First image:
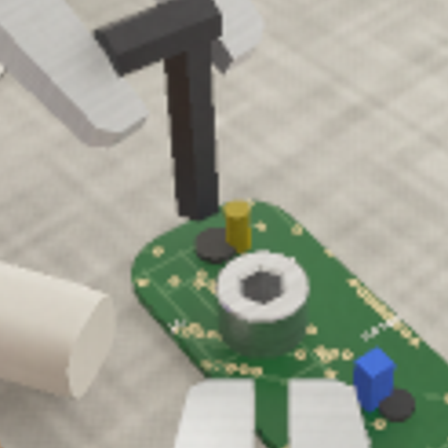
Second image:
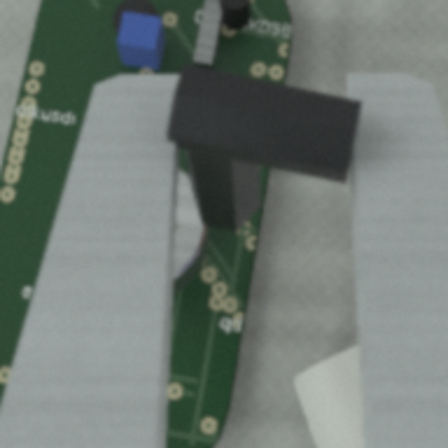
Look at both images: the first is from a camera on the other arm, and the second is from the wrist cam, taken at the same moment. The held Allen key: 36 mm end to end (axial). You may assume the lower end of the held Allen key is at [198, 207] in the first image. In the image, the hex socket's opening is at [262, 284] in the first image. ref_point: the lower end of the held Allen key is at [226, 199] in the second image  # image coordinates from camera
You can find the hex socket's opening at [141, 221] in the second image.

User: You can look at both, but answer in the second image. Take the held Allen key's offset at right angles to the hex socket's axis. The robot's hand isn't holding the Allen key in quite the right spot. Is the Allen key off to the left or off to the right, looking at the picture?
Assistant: It's off to the right.
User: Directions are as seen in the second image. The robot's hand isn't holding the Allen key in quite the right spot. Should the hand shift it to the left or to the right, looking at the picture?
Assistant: It should shift it to the left.
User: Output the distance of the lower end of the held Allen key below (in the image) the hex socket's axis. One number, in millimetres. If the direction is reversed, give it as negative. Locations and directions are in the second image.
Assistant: 2
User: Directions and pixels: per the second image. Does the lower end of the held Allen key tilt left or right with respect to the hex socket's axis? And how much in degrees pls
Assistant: 0.0 degrees
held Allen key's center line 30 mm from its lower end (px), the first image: [186, 37]
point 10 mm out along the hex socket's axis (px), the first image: [261, 240]
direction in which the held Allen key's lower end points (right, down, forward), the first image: [0.01, 0.71, 0.70]
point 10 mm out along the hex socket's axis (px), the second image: [134, 202]
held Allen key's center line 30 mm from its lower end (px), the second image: [218, 121]
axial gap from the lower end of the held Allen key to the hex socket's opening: 23 mm
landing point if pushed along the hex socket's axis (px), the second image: [230, 243]
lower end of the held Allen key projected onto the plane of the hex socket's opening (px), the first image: [205, 311]
